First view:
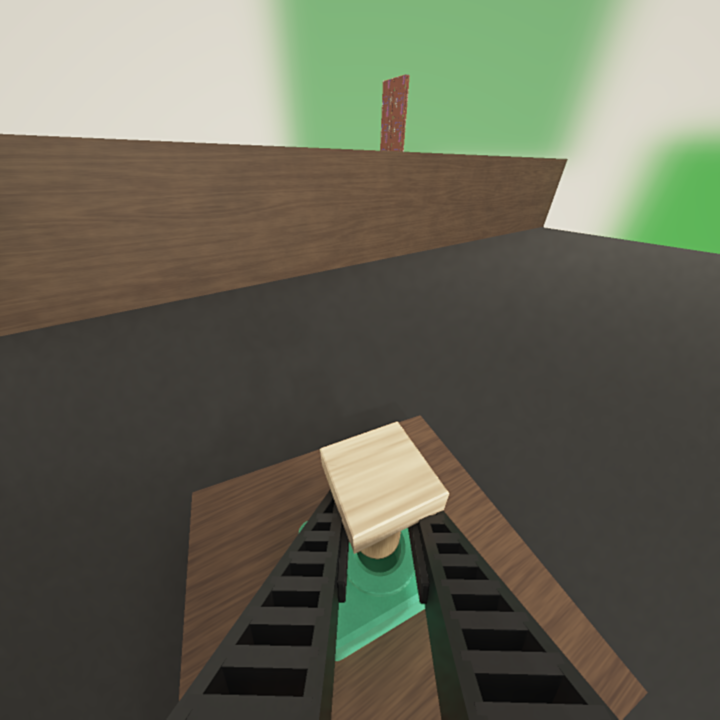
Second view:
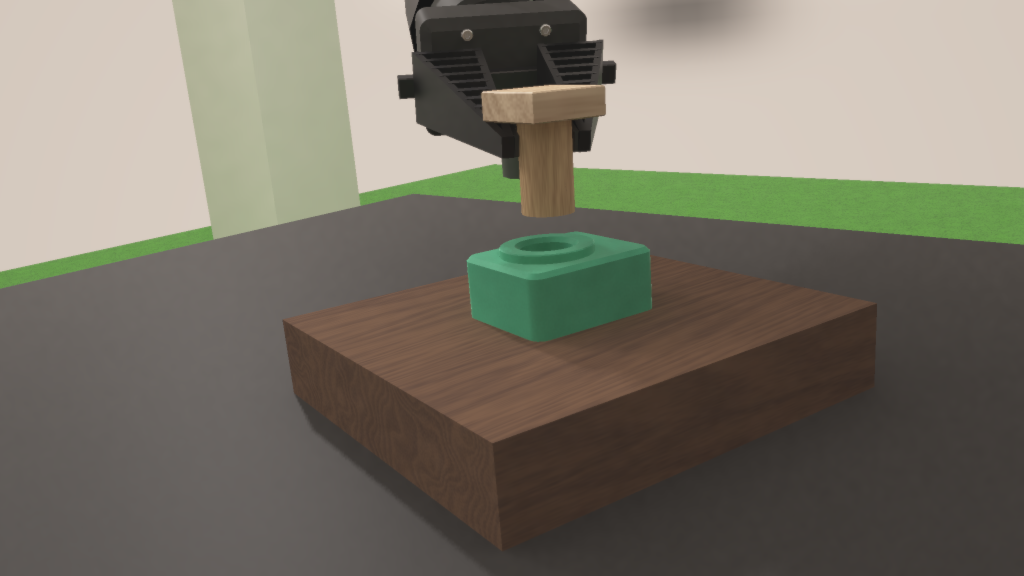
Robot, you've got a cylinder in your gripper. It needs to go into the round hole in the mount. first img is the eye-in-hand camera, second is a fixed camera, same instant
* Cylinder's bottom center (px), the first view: (376, 531)
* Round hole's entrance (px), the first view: (378, 543)
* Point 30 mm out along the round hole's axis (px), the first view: (382, 510)
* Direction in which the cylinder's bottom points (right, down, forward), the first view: [0.01, 0.82, 0.58]
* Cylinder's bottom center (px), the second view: (548, 212)
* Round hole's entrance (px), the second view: (546, 243)
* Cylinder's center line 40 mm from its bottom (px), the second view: (543, 102)
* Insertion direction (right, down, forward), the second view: [0.08, 0.96, 0.27]
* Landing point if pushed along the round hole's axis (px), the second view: (550, 243)
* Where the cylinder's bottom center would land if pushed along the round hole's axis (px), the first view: (375, 543)
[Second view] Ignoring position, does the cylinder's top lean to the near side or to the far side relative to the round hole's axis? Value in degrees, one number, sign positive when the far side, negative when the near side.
0
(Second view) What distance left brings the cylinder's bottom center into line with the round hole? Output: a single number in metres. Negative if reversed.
0.002
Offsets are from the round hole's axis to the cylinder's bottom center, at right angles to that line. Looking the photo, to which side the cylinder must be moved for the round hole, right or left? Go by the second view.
Left
